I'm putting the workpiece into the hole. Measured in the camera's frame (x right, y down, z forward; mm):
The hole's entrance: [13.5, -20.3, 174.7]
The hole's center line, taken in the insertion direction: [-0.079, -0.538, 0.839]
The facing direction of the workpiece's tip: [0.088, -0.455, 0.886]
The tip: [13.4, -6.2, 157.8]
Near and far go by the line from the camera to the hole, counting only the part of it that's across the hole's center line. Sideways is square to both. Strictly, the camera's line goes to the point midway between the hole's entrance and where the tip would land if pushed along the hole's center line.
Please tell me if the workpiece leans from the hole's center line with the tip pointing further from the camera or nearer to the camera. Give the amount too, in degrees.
8 degrees further

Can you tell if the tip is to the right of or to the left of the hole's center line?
Left

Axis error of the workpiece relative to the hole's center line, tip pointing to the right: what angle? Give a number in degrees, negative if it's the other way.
+7

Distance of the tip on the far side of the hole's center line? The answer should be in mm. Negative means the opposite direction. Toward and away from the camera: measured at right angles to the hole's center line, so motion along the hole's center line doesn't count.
+2.1
